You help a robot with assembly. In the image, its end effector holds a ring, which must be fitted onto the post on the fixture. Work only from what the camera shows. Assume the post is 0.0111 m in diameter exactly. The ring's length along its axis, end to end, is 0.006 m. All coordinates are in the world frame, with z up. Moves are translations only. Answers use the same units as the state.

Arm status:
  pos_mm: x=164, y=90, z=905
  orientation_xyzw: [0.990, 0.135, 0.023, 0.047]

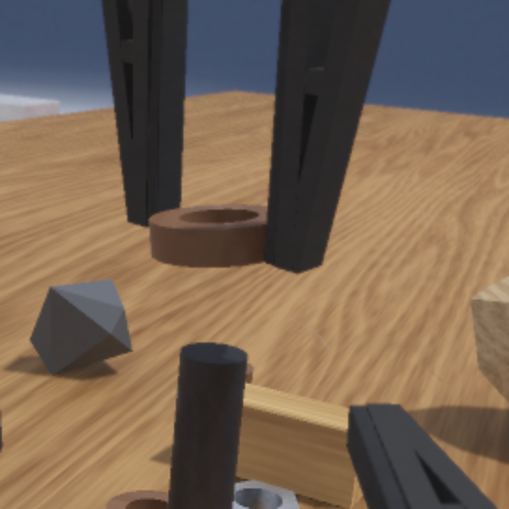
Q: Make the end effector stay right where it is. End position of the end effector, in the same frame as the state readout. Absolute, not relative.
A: x=164, y=90, z=905

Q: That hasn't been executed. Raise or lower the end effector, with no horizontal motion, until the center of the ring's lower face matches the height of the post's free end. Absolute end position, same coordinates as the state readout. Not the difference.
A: x=164, y=90, z=889
